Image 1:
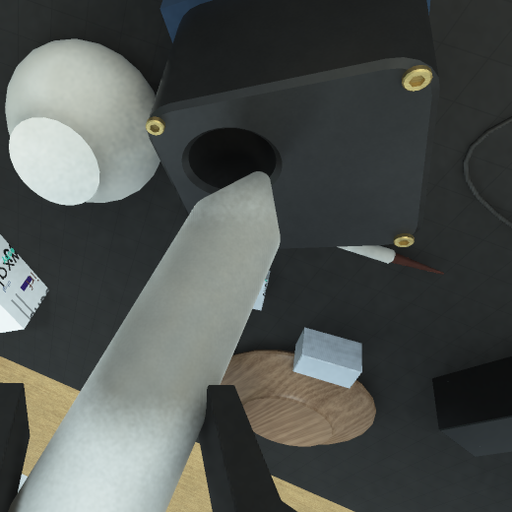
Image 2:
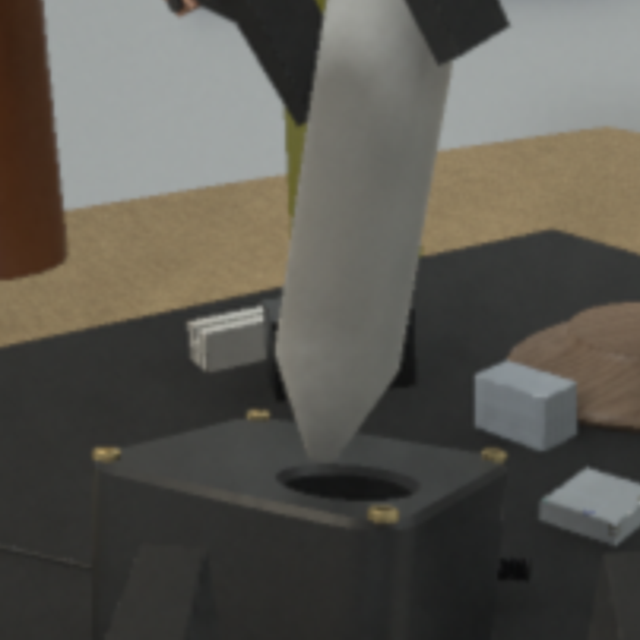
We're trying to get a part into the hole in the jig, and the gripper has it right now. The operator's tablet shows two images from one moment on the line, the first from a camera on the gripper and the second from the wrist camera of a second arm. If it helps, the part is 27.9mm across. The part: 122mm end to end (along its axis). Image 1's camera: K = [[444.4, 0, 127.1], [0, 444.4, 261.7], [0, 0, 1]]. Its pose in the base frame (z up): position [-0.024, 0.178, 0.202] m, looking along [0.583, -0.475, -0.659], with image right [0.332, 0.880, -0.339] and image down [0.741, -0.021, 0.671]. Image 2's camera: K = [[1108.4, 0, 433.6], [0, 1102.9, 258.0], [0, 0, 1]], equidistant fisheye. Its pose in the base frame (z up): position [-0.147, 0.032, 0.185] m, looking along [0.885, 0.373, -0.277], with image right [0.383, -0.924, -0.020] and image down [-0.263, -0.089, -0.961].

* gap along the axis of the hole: 3.8 mm
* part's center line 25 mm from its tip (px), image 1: (233, 230)
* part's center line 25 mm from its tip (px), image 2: (337, 358)
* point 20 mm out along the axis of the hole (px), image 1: (222, 212)

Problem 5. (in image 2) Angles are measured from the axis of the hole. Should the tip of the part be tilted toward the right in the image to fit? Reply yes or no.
yes
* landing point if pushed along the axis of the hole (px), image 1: (260, 171)

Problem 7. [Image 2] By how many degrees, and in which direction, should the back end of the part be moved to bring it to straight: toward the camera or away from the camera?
15°, away from the camera

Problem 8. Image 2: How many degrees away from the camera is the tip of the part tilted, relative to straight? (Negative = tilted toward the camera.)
15°

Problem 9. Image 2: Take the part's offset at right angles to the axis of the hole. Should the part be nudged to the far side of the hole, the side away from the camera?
No
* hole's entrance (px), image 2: (348, 481)
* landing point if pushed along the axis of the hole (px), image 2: (321, 471)
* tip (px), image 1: (259, 180)
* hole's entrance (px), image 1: (230, 165)
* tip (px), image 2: (322, 455)
